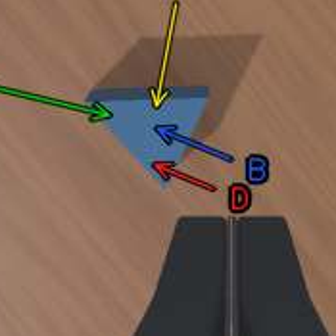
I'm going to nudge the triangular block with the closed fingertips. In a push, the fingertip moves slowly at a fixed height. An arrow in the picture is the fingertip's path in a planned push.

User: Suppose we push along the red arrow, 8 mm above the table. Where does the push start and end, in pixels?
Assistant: From [213, 189] to [155, 165]

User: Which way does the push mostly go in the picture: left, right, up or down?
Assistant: left

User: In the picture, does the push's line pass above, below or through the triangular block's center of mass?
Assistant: Below it

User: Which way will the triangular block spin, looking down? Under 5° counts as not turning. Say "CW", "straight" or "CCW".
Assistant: CW
